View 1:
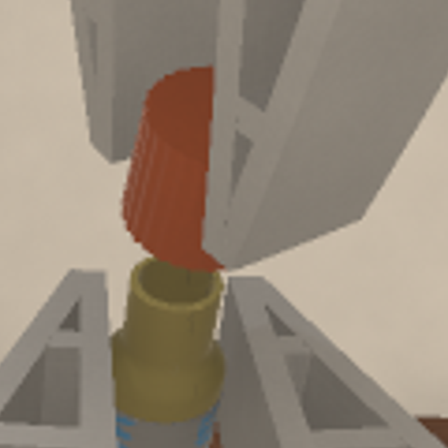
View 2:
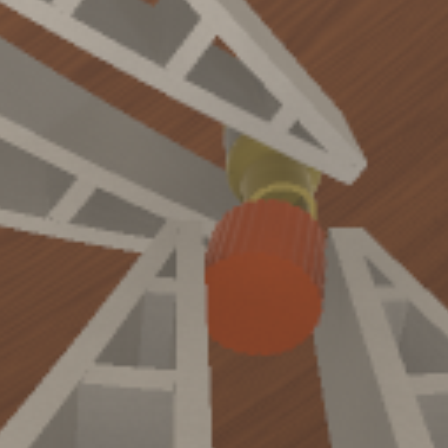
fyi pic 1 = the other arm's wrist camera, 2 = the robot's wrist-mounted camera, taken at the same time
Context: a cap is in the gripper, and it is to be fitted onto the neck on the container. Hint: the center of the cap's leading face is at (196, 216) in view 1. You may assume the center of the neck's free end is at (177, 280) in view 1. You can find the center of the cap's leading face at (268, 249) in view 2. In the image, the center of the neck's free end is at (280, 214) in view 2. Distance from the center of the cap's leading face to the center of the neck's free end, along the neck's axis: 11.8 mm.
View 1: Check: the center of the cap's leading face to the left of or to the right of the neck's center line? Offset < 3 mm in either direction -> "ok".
ok

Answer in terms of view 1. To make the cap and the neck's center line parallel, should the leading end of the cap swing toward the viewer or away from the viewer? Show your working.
Leading end at (196, 216)
10 mm back along its center line: (215, 151)
If it were straight, that would be at (207, 142)
The difference has a component of 6.8 px toward the viewer
At about 4.85 px/mm, that's 6.8 / 4.85 = 1.4 mm
Its tail end leans asin(1.4 / 10) = 8° that way, so its leading end points away from the viewer
So: toward

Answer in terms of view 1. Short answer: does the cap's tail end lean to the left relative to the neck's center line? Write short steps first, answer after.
Leading end at (196, 216)
10 mm back along its center line: (215, 151)
If it were straight, that would be at (207, 142)
The difference has a component of 8.9 px to the right
At about 9.35 px/mm, that's 8.9 / 9.35 = 1.0 mm
Its tail end leans asin(1.0 / 10) = 6° that way, so its leading end points to the left
So: no

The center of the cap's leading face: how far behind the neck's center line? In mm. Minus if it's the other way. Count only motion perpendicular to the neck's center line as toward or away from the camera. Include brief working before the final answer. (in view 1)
View 1: leading end at (196, 216), neck at (177, 280)
View 2: leading end at (268, 249), neck at (280, 214)
Let g be the gap along the axis, d the offset away from view 1's camera, and s the offset to the right in view 1
s ≈ 1.1 mm
In view 1 it looks 7.5 mm out along the axis: 0.77 g + 0.63 d = 7.5
In view 2 it looks -2.4 mm across the axis (right is positive): 0.59 d - 0.81 s = -2.4
Solving: g = 11.8 mm, d = -2.6 mm
So: -2.6
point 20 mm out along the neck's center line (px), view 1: (197, 143)
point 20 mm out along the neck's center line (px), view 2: (291, 285)
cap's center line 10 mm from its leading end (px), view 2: (261, 285)
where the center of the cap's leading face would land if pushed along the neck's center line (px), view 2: (264, 209)
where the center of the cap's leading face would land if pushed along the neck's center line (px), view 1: (183, 294)
